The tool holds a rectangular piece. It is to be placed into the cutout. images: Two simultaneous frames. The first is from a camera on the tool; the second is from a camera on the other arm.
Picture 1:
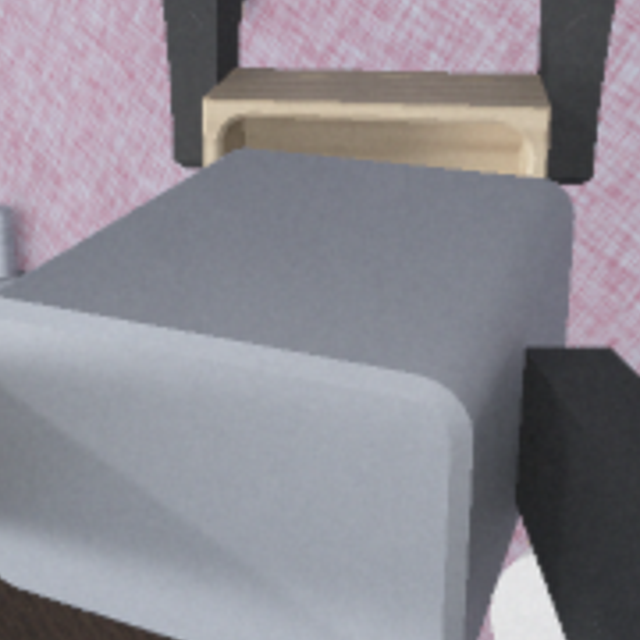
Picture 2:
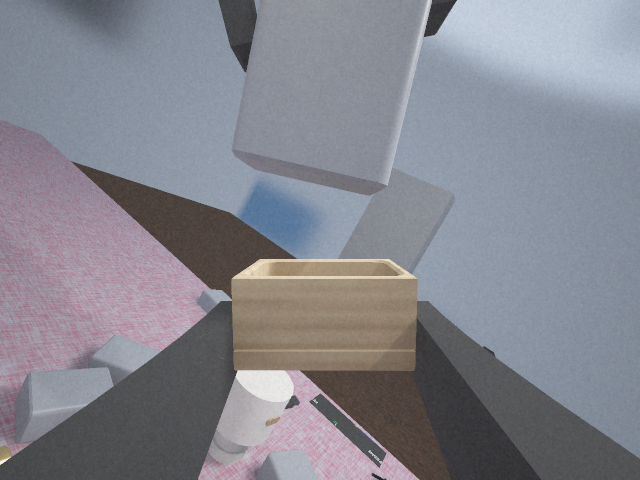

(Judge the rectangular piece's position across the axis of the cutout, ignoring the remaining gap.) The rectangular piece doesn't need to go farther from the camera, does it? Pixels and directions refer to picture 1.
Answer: Yes, it does.

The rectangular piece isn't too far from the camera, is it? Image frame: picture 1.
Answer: No, it isn't.

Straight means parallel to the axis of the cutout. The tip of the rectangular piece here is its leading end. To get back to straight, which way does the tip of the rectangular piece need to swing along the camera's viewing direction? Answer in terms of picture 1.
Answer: Away from the camera

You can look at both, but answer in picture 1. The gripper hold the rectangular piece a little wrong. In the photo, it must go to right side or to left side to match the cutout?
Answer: Left side

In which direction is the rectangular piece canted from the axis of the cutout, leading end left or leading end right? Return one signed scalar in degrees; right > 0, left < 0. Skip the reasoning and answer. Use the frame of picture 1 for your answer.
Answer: +12

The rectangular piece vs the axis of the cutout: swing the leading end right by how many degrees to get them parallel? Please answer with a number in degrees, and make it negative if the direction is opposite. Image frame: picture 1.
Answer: -12
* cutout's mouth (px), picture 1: [368, 218]
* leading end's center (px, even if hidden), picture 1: [384, 271]
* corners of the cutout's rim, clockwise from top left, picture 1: [220, 117], [529, 126], [518, 321], [223, 300]
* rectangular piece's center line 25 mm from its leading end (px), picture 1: [307, 363]
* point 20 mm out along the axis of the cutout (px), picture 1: [354, 271]
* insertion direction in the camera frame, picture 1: [0.23, -0.26, 0.94]
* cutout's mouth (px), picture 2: [324, 266]
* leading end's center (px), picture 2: [310, 178]
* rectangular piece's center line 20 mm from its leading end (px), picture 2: [326, 107]
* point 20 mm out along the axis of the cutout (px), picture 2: [324, 199]
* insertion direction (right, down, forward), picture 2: [0.00, 1.00, 0.09]
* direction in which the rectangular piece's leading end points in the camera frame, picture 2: [-0.22, 0.97, 0.09]
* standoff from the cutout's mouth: 0.0257 m
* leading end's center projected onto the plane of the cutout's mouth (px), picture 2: [311, 268]
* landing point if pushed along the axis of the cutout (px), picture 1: [397, 203]
